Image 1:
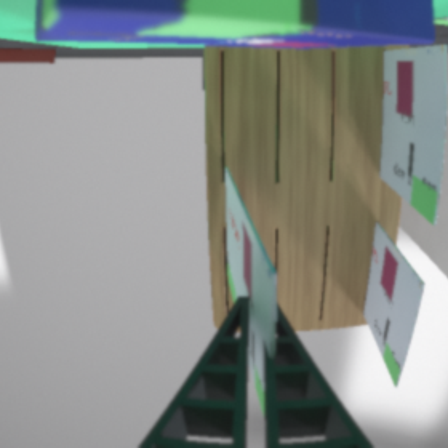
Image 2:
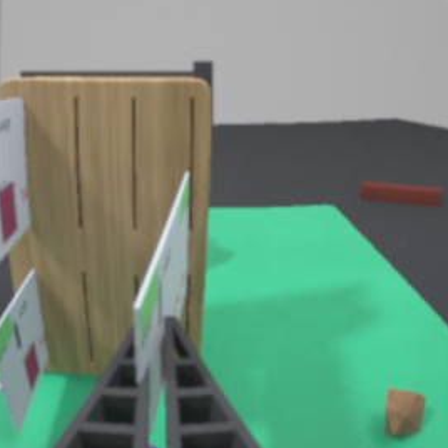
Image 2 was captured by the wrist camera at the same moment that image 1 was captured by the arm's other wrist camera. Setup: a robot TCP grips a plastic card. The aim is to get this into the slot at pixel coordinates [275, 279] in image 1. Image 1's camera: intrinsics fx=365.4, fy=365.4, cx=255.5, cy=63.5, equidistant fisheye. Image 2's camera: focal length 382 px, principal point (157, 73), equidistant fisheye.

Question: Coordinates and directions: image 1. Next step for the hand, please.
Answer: Tilt the plastic card's rear end 10.3° left and 2.4° to the far side, pivoting on its tip. Move the plastic card 21.3 mm right and 27.7 mm to the far side. Then push it straight in.
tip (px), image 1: (227, 227)
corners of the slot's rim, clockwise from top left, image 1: (275, 230), (278, 230), (275, 321), (273, 321)
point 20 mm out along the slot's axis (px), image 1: (278, 305)
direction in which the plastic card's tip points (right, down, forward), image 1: [-0.18, 0.04, 0.98]
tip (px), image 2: (186, 234)
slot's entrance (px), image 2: (134, 167)
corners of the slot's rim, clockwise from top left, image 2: (132, 101), (135, 101), (136, 229), (133, 229)
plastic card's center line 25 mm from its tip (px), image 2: (178, 265)
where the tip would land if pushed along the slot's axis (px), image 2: (186, 233)
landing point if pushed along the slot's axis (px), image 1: (228, 226)

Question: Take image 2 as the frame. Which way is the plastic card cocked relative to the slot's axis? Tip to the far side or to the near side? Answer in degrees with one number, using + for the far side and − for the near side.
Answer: -1.9

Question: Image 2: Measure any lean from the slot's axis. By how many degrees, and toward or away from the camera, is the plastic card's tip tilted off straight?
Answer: 1.9 degrees, toward the camera.

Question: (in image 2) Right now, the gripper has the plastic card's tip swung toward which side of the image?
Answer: Right

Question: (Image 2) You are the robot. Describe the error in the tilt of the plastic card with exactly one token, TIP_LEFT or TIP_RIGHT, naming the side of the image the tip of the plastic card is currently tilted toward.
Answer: TIP_RIGHT
